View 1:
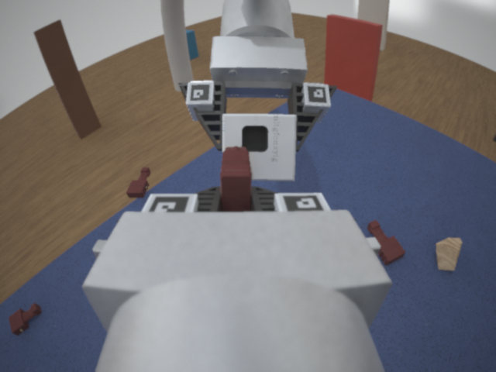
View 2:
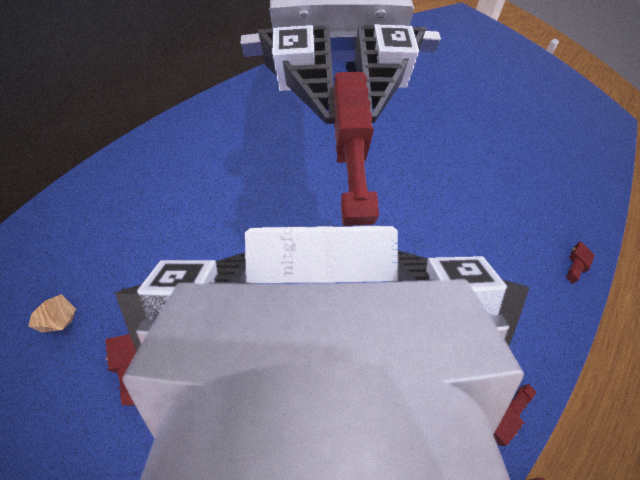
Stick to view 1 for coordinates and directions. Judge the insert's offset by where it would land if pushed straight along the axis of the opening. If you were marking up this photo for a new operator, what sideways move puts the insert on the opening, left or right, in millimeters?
Right, 11 mm
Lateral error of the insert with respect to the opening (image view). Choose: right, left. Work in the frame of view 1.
Left
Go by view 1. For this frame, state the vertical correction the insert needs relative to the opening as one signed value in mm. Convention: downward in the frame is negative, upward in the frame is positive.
+10 mm
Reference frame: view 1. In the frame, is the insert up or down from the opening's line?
It's down from the line in the frame.
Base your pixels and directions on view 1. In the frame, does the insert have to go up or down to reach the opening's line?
It has to go up in the frame.
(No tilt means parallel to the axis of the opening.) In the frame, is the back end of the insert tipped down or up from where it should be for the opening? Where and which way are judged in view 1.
down
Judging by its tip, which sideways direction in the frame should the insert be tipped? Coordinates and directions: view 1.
Right
